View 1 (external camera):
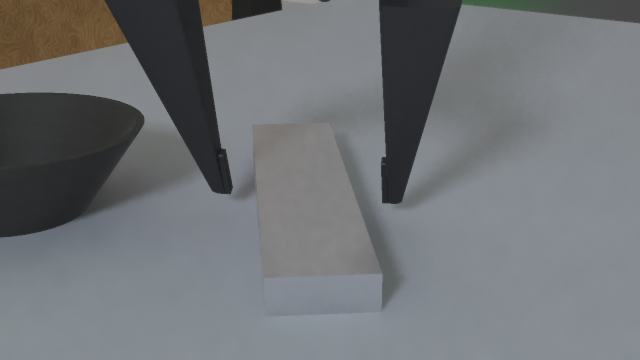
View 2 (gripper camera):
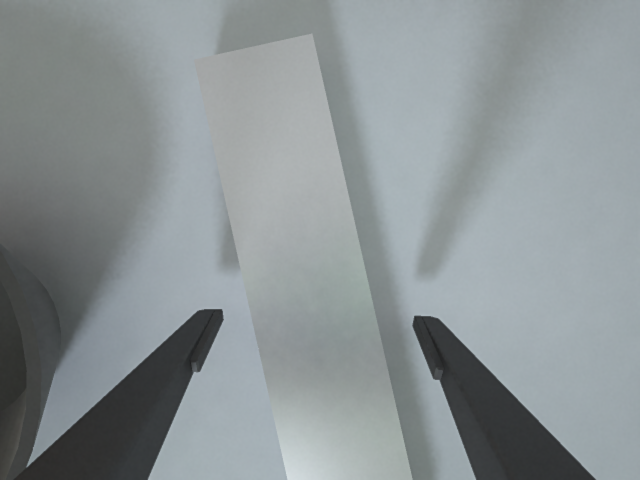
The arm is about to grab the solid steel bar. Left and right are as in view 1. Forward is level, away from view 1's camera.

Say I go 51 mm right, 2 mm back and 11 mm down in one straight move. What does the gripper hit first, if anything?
The solid steel bar
